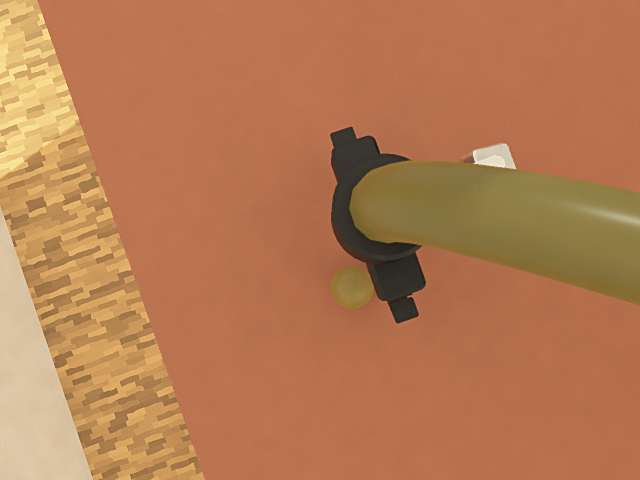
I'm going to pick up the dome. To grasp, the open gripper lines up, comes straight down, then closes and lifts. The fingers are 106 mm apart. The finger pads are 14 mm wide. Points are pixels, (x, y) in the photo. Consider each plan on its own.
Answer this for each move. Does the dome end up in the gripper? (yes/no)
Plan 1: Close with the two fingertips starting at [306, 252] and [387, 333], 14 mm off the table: no
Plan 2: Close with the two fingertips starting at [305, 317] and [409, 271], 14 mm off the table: no
